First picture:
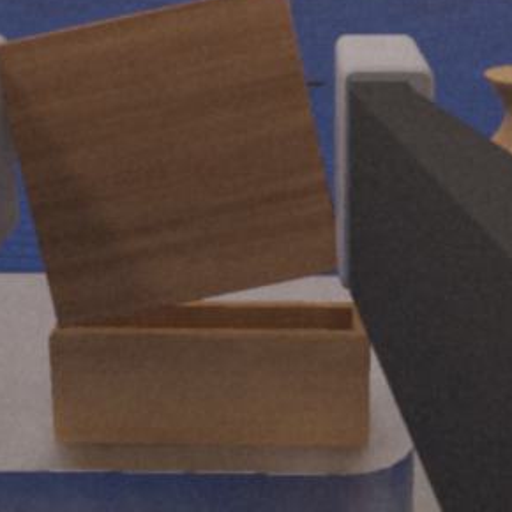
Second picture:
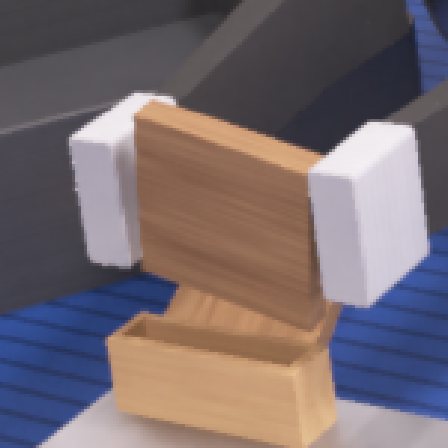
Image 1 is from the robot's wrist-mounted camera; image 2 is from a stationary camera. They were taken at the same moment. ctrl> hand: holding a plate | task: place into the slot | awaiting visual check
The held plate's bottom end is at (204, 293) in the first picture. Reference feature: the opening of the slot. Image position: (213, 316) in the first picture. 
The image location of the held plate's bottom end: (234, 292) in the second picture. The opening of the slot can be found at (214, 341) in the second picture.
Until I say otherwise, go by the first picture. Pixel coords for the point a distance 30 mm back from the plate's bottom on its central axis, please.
(150, 57)

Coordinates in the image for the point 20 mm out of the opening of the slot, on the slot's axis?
(210, 171)

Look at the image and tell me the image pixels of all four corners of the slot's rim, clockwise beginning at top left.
(81, 304), (352, 307), (353, 329), (68, 327)

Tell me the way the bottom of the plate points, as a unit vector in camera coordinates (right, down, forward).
[0.21, 0.97, 0.07]

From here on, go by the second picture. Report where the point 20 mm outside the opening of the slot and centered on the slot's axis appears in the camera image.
(199, 241)

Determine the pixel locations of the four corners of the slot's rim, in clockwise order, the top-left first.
(121, 334), (144, 317), (310, 348), (288, 367)

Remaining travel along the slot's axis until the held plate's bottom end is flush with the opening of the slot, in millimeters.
6.4 mm

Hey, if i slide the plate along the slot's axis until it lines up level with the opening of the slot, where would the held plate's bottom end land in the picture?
(238, 323)

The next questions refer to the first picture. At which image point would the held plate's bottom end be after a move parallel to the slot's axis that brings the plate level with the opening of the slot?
(205, 341)

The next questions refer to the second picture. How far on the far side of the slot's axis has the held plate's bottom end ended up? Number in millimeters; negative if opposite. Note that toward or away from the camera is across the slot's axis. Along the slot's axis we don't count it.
5.6

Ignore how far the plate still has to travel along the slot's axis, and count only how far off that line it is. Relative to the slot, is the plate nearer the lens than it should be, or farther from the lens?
Farther

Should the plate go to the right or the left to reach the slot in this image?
The left

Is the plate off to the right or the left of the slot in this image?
The right

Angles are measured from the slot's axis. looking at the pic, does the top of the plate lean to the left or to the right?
right

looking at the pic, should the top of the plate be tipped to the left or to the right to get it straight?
left

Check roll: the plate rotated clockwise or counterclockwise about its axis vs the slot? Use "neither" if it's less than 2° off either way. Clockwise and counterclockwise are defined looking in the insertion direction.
neither

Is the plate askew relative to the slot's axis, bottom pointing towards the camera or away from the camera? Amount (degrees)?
Away, 14°
